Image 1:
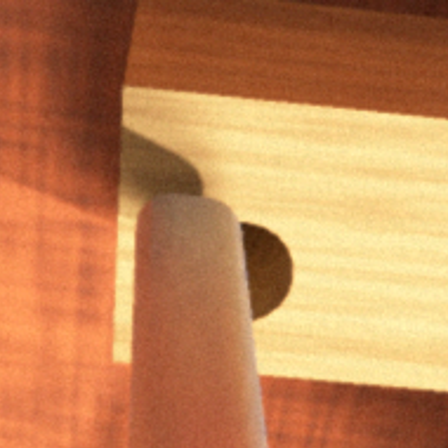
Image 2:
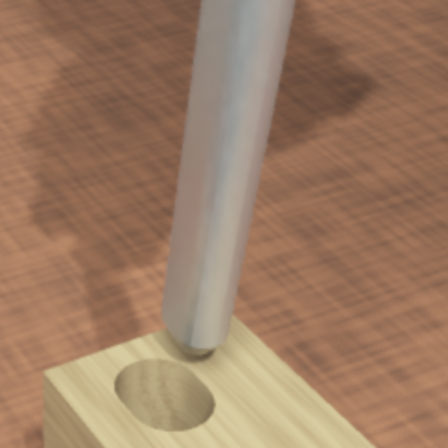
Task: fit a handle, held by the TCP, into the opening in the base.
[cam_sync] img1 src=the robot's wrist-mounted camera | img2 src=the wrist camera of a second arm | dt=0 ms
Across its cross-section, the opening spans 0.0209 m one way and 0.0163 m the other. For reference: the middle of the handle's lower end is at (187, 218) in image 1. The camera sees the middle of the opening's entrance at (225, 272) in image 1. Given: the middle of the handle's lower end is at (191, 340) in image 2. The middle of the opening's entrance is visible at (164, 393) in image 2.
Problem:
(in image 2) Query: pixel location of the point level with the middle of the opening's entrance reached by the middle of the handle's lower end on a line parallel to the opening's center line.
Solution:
(189, 358)
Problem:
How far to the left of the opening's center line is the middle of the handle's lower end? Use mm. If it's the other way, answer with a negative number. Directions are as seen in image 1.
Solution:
5.6
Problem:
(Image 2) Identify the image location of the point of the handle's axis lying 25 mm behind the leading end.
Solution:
(210, 225)
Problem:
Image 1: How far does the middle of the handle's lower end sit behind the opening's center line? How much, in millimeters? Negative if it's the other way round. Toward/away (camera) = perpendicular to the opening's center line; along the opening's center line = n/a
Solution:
-10.2
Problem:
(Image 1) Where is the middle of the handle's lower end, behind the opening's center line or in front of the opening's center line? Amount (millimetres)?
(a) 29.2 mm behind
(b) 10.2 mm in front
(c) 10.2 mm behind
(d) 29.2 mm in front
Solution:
b
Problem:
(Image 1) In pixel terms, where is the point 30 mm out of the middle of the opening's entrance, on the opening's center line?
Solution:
(225, 380)
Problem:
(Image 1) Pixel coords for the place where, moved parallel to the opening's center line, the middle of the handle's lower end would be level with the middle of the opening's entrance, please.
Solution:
(188, 205)
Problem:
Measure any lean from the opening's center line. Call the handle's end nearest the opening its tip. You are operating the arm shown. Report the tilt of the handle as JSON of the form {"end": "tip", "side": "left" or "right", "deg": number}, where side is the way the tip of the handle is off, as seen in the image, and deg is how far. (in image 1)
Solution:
{"end": "tip", "side": "left", "deg": 2}
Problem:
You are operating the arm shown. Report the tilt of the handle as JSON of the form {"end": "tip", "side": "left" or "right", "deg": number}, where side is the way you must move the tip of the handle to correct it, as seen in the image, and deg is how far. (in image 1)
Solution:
{"end": "tip", "side": "right", "deg": 2}
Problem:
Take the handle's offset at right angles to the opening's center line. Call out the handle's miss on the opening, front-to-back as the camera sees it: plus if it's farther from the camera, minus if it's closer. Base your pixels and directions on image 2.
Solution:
+11.0 mm
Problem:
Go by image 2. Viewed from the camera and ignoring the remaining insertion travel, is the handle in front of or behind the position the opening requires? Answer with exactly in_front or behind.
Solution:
behind
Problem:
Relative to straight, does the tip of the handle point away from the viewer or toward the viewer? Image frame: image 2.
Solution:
away
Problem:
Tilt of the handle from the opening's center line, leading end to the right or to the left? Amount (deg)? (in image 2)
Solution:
1° left
